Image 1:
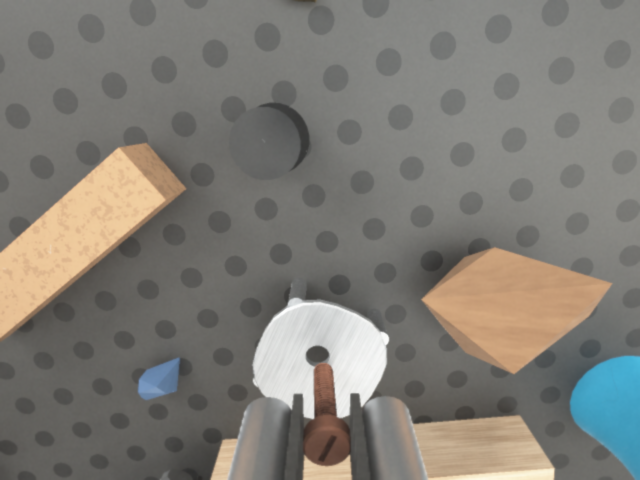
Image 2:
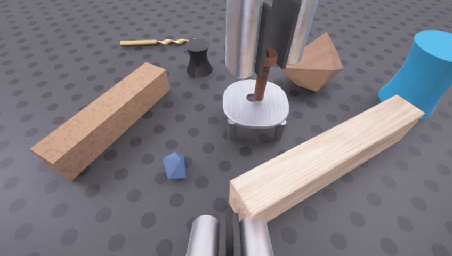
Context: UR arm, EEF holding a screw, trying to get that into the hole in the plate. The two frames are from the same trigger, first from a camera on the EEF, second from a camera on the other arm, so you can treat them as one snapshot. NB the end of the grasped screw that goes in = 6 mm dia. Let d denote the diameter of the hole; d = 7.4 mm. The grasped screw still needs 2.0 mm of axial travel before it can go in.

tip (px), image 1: (323, 370)
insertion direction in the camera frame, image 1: [0.01, -0.29, 0.96]
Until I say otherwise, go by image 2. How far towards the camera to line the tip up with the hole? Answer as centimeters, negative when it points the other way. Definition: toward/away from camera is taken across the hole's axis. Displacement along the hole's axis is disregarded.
-0.2
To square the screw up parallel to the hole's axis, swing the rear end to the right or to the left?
left
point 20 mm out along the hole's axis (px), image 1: (316, 400)
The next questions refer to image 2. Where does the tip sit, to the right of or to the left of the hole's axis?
right
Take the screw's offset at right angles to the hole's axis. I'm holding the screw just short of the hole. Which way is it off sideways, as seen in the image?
Right.
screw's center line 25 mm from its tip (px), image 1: (326, 433)
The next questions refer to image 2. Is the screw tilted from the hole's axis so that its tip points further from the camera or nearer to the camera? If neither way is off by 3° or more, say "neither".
neither
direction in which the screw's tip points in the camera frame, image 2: [-0.04, 0.66, 0.75]
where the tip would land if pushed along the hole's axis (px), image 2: (257, 100)
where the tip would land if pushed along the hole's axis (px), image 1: (323, 366)
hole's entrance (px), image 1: (317, 356)
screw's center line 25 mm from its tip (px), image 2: (265, 61)
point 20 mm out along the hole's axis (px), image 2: (255, 69)
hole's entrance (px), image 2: (252, 97)
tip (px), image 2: (258, 98)
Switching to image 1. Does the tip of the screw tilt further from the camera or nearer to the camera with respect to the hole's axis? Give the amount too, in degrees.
0.0°
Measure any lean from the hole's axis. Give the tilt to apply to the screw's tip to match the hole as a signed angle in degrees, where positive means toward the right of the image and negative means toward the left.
+1.9°
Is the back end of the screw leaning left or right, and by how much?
Right, 1.9°
